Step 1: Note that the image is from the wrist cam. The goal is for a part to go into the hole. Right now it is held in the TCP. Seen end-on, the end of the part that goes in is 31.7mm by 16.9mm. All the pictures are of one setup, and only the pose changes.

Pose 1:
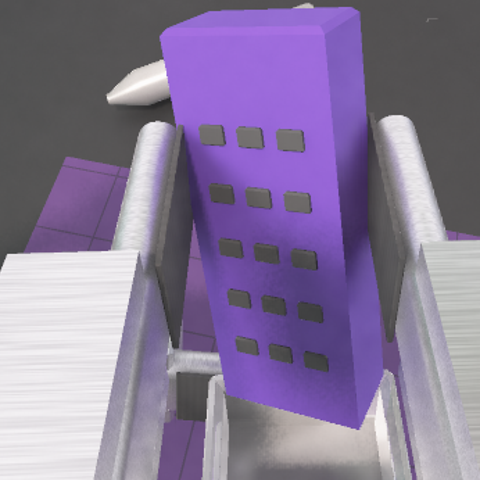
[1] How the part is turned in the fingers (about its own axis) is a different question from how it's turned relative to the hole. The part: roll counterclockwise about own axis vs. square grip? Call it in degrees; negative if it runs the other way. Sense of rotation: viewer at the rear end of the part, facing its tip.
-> -26
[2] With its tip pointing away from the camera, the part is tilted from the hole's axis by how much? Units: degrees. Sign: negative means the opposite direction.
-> -17

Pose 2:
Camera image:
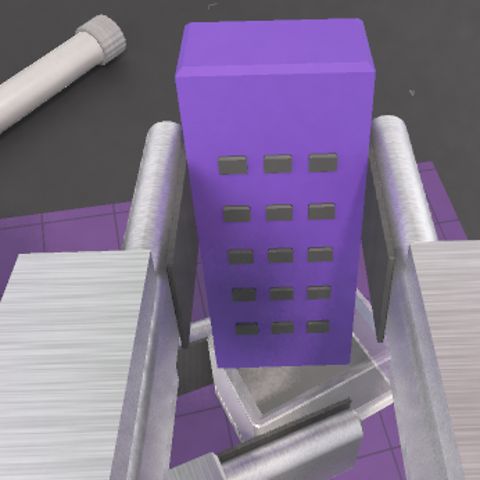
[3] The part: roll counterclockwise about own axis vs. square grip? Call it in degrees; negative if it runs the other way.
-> 0
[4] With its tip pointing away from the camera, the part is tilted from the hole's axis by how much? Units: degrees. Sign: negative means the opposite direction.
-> 0

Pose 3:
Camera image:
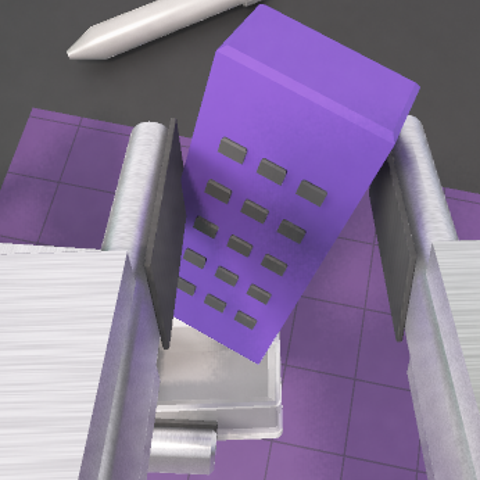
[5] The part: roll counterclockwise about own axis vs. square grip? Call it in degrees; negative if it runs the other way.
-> -25

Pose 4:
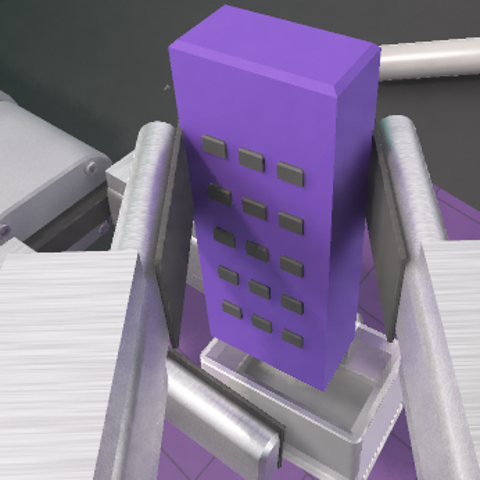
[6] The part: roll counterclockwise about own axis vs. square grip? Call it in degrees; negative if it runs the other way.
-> -31
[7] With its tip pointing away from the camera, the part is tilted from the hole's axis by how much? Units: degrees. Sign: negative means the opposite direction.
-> 2

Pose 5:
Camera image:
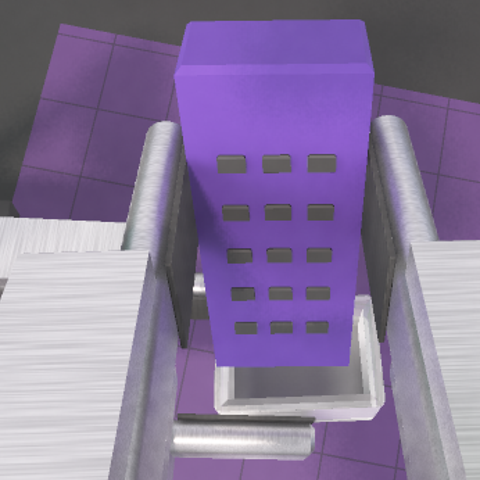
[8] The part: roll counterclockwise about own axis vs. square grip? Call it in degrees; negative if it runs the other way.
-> -2
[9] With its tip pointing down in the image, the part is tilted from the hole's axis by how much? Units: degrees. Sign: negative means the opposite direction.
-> 21
